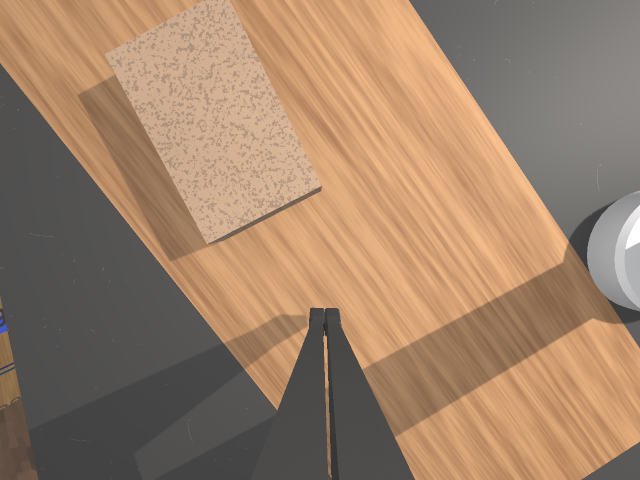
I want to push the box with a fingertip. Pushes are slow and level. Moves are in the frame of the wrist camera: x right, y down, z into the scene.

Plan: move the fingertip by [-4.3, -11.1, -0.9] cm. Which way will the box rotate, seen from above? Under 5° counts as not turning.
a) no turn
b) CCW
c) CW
b

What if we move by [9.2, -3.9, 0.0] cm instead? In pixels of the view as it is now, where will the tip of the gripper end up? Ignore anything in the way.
[458, 257]
